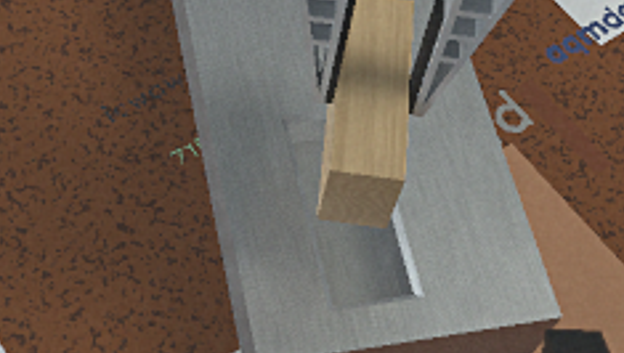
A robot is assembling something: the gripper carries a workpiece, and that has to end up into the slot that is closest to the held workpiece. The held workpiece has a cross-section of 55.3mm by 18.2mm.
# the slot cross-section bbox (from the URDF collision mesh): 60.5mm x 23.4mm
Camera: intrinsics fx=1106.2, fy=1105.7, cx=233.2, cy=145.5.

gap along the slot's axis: 27.7 mm
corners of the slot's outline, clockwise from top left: [288, 120], [363, 111], [415, 291], [334, 304]
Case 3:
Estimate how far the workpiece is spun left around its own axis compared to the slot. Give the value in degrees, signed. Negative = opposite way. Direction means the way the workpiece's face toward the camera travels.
+18
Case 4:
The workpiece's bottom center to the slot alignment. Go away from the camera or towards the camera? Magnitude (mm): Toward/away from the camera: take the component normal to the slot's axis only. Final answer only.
5.6 mm towards
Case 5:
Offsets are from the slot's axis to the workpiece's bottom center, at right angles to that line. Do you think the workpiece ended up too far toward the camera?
No
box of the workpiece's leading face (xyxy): [316, 48, 396, 229]
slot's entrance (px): [349, 202]
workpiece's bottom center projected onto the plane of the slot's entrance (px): [344, 183]
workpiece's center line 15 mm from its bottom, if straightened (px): [367, 104]
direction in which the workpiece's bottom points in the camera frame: [-0.06, 0.51, 0.86]
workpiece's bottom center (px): [358, 134]
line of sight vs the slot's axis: 30°
